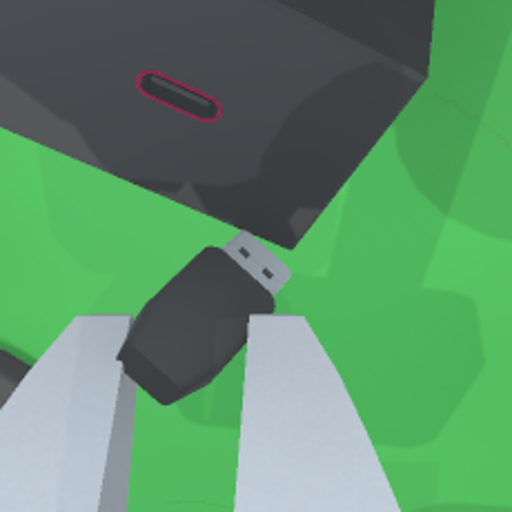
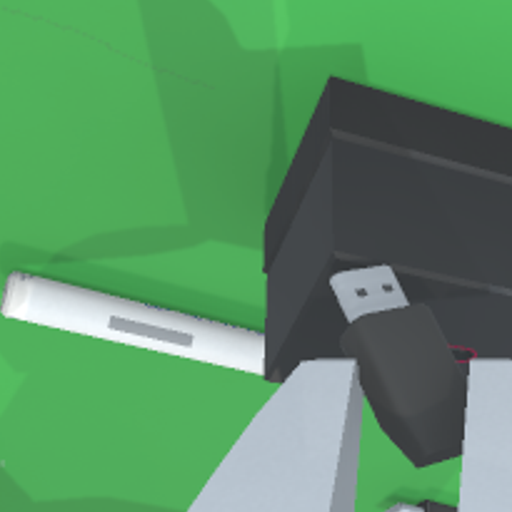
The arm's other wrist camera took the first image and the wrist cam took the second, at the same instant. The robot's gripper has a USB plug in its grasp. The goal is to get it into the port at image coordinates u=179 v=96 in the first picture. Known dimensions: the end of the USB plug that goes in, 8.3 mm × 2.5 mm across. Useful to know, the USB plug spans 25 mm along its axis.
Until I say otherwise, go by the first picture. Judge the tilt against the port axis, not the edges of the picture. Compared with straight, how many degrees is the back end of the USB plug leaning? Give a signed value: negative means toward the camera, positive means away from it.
-8°
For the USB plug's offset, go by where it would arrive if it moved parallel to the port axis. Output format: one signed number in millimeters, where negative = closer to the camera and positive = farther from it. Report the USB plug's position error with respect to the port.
19.8
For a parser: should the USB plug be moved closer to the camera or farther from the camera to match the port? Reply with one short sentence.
It should be moved closer to the camera.
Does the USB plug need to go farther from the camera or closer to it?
Closer to the camera, by 19.8 mm.
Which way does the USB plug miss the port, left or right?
right
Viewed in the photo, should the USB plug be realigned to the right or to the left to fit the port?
Left
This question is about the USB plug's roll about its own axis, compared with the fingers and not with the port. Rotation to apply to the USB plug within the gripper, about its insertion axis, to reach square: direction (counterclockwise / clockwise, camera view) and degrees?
counterclockwise, 34°
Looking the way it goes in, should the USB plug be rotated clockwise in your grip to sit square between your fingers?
No
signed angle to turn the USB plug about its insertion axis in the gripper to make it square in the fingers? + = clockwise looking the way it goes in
-34°
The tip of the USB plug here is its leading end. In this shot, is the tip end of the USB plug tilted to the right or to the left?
It's tilted to the right.
